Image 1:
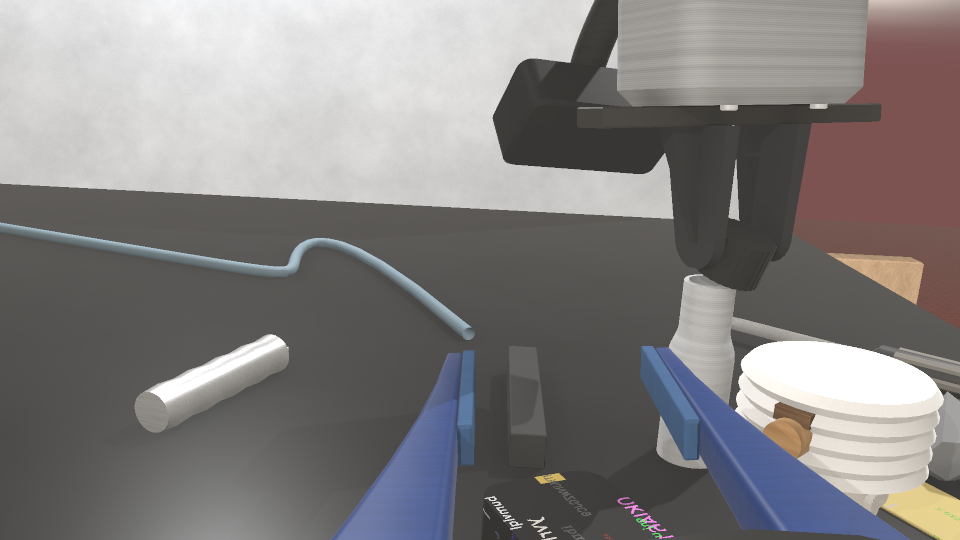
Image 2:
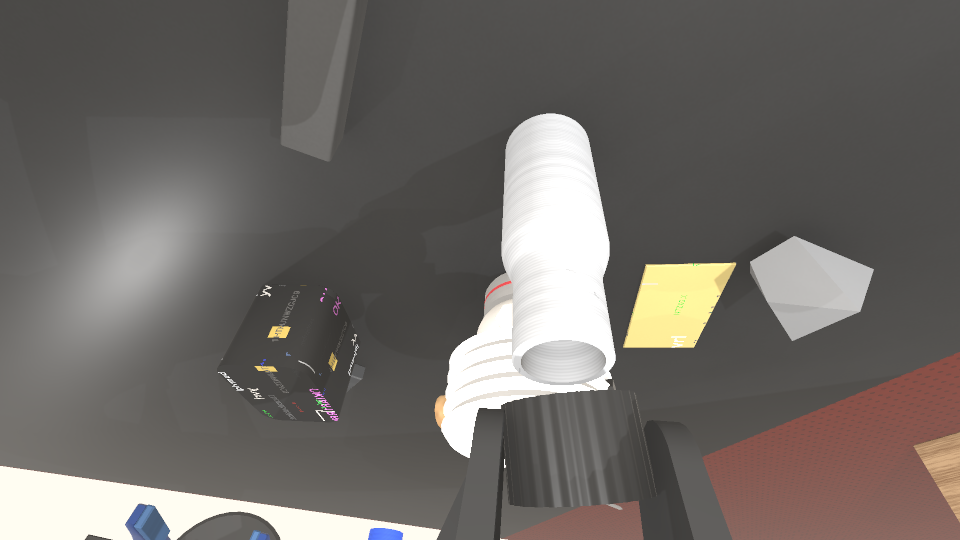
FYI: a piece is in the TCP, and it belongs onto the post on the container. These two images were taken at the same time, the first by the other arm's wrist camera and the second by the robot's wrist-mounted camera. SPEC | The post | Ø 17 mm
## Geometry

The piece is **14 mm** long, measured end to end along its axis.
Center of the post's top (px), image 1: x=710, y=280
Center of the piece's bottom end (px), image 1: x=724, y=272
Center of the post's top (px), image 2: x=562, y=362
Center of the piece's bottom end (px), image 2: x=566, y=401
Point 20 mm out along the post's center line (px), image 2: x=572, y=495
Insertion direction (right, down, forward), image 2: [0.06, -0.74, 0.67]
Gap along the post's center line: 4 mm
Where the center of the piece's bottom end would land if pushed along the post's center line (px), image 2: x=564, y=378
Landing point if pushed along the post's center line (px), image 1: x=722, y=285

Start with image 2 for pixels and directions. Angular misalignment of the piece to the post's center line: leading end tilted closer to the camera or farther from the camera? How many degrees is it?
Closer, 18 deg

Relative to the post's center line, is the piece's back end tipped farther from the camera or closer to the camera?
Farther

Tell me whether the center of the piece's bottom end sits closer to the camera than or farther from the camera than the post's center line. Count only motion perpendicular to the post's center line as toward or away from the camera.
Farther

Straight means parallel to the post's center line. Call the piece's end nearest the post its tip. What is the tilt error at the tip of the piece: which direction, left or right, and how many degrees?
Left, 4°

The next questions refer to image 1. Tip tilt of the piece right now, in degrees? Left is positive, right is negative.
+16°

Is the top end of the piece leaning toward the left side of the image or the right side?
Right side
